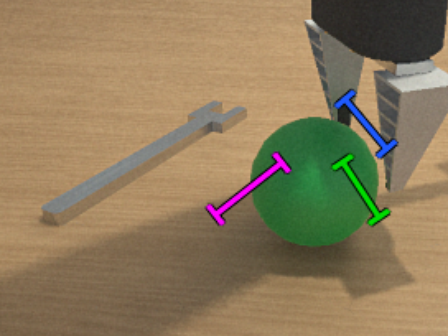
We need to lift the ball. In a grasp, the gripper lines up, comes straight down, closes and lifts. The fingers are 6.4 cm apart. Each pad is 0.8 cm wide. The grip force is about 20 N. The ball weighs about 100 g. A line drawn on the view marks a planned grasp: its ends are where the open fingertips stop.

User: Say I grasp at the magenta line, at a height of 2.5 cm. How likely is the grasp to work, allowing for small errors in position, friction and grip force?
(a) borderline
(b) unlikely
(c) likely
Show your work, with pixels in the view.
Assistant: Open fingertips: [215, 214] and [281, 162]
Way in: clear.
The fingers overlap it by 2.1 cm from their tips.
They only catch its edge, so the first finger pushes it aside.
Answer: b
